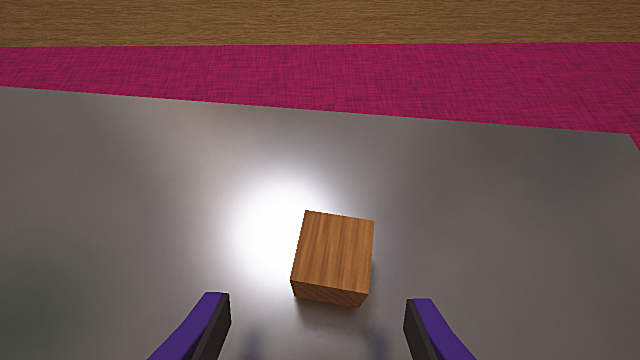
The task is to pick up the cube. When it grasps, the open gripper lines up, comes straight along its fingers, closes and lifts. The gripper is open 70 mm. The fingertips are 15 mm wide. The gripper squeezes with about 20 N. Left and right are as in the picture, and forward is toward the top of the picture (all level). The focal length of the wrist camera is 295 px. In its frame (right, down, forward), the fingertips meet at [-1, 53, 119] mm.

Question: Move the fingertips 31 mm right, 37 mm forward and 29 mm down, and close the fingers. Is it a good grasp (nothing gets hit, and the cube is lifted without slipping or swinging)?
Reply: No.

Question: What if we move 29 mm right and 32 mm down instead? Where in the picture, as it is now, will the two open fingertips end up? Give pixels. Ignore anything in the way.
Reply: [304, 319] and [446, 324]

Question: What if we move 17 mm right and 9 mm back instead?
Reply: [270, 333] and [451, 338]

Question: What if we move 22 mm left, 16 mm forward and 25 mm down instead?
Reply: [205, 283] and [344, 287]

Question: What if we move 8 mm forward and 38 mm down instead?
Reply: [251, 303] and [384, 307]

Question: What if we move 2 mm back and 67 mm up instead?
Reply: [152, 262] and [486, 272]

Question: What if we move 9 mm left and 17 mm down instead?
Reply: [220, 314] and [375, 319]

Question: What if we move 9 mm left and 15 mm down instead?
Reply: [217, 313] and [374, 318]

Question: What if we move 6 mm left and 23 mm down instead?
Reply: [230, 316] and [379, 321]
